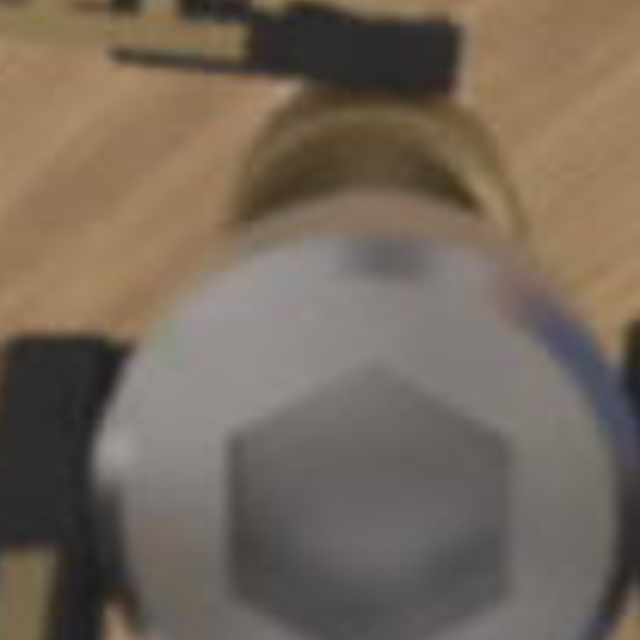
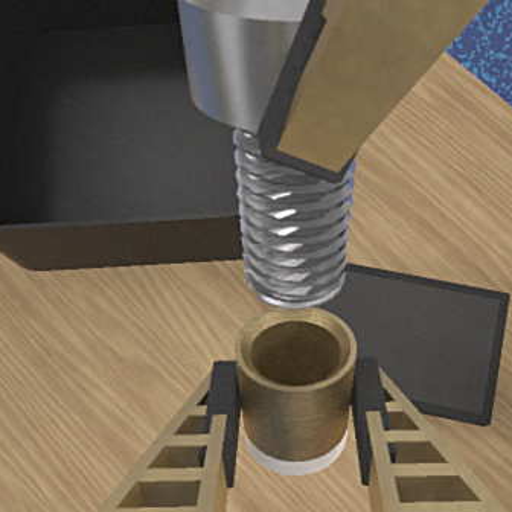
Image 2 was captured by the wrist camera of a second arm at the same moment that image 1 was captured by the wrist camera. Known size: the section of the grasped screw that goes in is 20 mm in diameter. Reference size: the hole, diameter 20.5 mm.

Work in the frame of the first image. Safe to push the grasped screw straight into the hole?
Yes. It's lined up and straight, so slide it straight in.
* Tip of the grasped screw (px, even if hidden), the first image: (377, 310)
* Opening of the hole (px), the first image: (374, 263)
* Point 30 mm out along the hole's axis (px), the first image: (378, 347)
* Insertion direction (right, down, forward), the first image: [0.00, -0.23, 0.97]
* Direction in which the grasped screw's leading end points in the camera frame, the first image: [0.02, -0.23, 0.97]
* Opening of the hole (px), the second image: (295, 345)
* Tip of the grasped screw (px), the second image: (295, 278)
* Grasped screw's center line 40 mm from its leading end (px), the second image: (296, 56)
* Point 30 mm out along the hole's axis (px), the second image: (295, 228)
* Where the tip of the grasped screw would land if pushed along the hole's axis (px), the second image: (295, 345)
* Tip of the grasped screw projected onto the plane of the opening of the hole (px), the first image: (375, 262)
